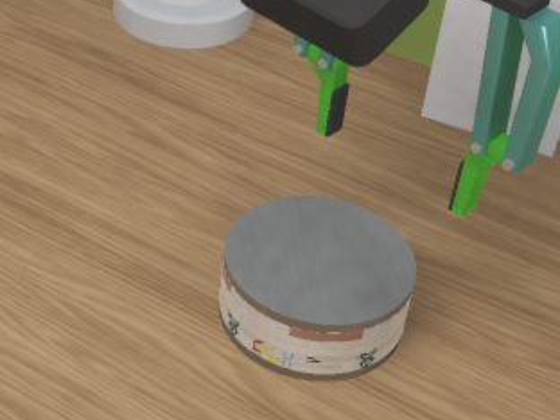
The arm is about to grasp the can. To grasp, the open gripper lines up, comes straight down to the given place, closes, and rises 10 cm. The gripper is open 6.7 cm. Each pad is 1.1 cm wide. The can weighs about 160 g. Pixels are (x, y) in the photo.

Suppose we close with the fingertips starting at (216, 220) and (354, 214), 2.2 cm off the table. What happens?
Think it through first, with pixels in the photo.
Way in: clear.
The fingers overlap it by 1.3 cm from their tips.
They only catch its edge, so the first finger pushes it aside.
Answer: A finger catches its edge, and pushes it aside.
